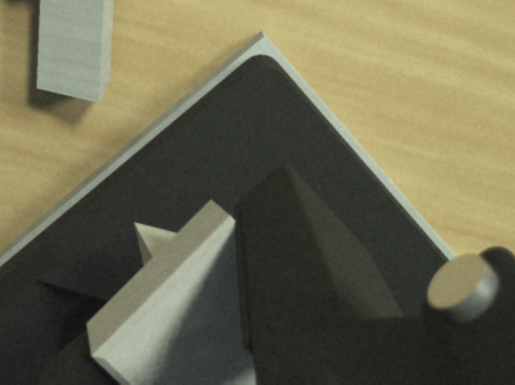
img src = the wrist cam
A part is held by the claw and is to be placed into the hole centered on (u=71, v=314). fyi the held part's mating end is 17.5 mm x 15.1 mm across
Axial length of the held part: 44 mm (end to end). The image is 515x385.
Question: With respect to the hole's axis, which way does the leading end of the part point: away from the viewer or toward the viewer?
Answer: away

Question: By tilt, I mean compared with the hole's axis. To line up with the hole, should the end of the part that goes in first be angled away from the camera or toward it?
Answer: toward

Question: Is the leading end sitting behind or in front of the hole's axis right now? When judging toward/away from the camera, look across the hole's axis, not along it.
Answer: in front

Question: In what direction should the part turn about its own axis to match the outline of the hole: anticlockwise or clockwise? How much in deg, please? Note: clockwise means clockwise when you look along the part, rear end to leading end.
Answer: clockwise, 1 degree

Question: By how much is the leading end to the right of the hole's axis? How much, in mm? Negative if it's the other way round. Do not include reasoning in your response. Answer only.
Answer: +16.9

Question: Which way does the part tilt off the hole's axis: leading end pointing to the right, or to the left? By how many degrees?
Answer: left, 9 degrees
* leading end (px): (171, 261)
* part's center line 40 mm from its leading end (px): (219, 338)
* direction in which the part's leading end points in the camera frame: [-0.29, 0.03, 0.96]
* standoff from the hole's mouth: 32.6 mm
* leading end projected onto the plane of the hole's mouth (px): (179, 193)
